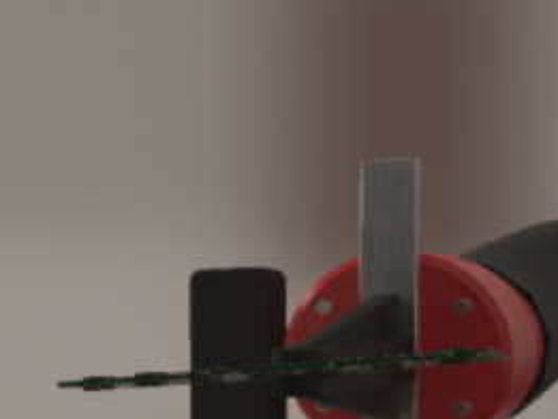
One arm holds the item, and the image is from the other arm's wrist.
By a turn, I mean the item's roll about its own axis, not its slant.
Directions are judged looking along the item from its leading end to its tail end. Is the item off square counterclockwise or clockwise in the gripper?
counterclockwise
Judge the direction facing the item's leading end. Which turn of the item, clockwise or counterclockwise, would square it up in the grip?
clockwise
